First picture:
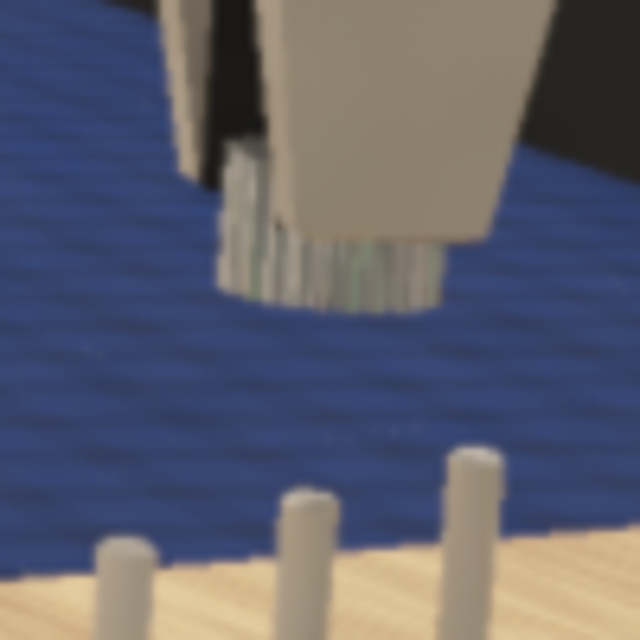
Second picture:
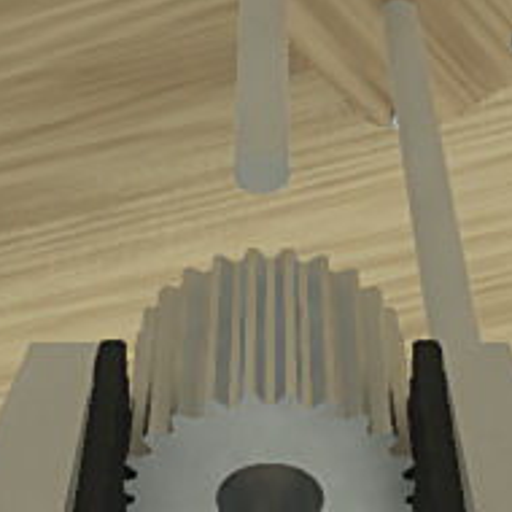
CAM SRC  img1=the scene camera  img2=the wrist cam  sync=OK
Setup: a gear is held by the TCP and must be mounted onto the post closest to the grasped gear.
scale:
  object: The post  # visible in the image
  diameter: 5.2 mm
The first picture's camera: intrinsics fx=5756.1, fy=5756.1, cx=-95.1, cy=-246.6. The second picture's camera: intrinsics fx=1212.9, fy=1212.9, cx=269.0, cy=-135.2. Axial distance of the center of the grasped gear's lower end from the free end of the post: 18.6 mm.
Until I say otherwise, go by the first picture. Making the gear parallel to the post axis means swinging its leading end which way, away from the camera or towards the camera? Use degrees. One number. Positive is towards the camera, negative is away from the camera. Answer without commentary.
0
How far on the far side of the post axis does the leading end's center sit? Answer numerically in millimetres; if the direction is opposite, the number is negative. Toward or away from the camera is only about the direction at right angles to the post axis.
1
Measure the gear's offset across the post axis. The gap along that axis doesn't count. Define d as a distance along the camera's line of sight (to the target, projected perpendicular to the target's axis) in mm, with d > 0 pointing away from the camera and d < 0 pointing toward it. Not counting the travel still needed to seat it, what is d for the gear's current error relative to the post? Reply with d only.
1
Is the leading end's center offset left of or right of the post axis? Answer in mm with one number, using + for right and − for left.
0
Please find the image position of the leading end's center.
[329, 292]
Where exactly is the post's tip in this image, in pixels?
[310, 495]
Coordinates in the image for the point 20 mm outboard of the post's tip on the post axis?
[326, 278]
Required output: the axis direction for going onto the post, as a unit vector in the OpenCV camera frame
[-0.07, 0.99, 0.08]
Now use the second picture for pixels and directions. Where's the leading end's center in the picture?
[270, 348]
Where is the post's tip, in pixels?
[261, 177]
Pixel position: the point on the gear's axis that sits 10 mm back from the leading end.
[270, 464]
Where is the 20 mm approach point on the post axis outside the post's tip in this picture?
[260, 356]
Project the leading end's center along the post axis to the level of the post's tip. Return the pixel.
[270, 182]
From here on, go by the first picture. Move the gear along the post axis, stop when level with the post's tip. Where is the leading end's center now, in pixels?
[314, 493]
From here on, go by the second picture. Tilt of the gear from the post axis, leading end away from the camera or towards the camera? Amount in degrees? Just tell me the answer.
0°
